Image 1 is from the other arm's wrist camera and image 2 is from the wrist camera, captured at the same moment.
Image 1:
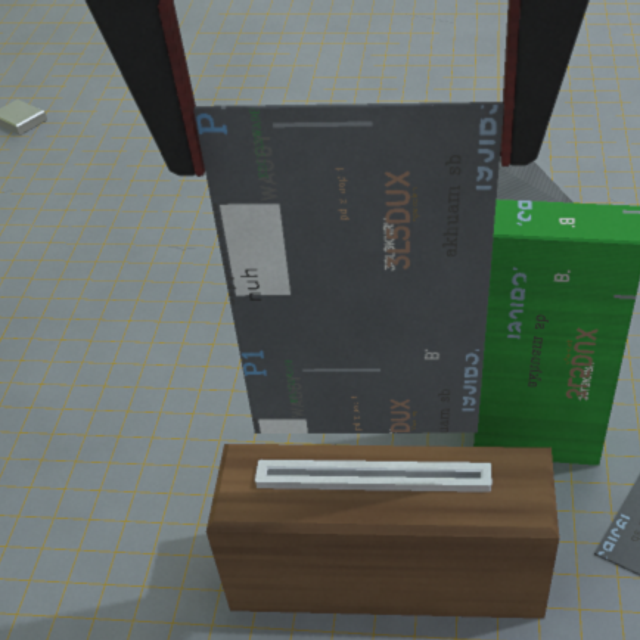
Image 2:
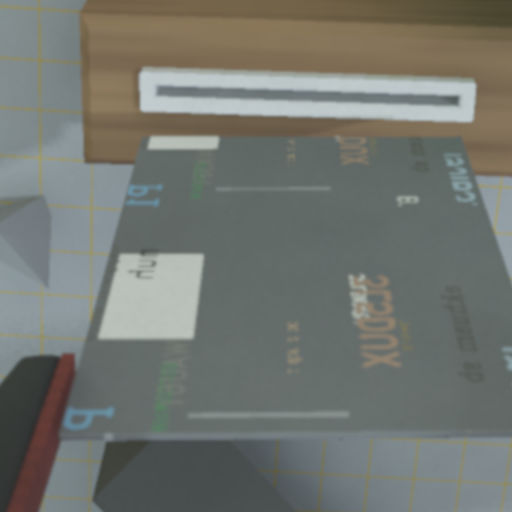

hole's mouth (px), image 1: [373, 472]
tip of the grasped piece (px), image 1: [365, 432]
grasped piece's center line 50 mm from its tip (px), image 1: [356, 269]
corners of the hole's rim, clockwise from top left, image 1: [268, 467], [480, 470], [480, 477], [267, 474]
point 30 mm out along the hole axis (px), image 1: [367, 391]
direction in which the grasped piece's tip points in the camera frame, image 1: [0.03, 0.66, 0.75]
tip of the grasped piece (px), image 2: [301, 138]
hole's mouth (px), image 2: [307, 97]
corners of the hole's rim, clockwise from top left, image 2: [155, 86], [459, 96], [458, 107], [156, 97]
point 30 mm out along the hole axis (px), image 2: [308, 161]
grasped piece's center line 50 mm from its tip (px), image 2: [306, 278]
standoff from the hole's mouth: 17.0 mm
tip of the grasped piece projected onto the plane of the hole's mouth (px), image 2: [302, 103]
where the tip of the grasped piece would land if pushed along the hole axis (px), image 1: [368, 476]

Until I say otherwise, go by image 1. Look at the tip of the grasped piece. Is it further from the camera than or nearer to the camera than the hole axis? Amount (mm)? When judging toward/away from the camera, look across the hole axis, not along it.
nearer, 1.2 mm

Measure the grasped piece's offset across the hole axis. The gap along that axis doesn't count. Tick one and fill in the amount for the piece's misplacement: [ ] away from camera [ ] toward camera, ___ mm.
Toward camera, 1.2 mm

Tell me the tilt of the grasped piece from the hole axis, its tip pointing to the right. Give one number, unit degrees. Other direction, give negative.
-1

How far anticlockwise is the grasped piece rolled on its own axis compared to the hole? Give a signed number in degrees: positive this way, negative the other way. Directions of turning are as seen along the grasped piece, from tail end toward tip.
2

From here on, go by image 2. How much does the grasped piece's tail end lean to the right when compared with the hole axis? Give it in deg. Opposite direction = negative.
1
